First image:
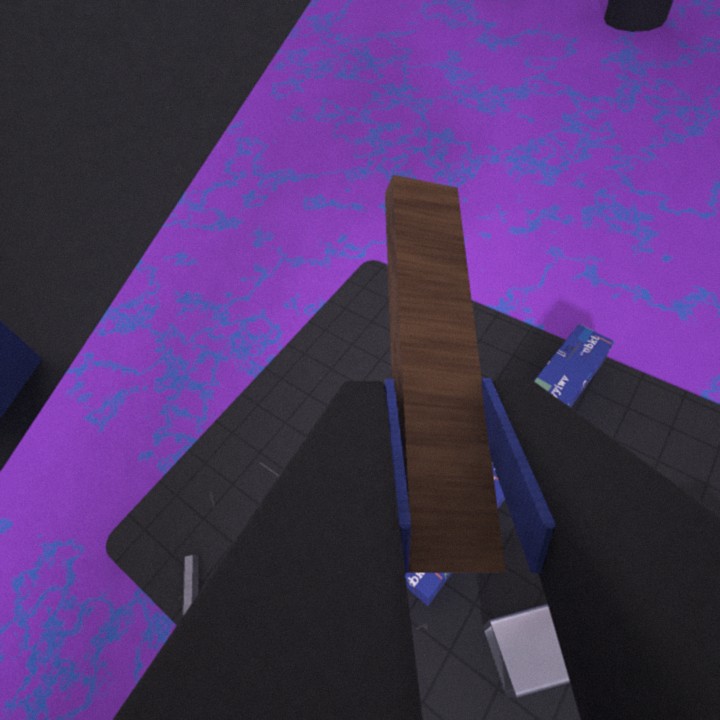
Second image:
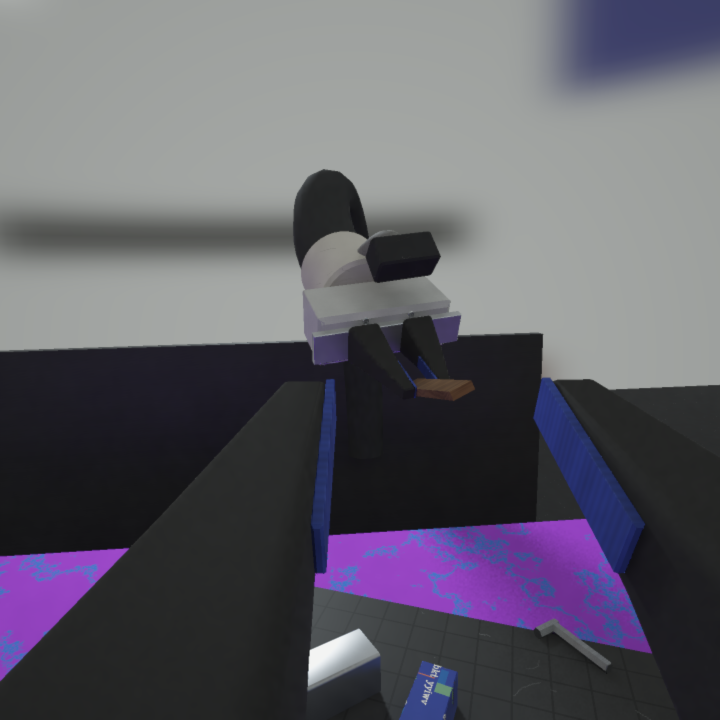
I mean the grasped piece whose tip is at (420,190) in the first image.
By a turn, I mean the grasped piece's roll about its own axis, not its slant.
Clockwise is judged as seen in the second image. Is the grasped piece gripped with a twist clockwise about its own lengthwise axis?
no
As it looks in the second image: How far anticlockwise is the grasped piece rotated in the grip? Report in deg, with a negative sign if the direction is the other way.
15.5
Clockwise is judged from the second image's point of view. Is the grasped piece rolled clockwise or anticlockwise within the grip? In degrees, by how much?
anticlockwise, 15.5°
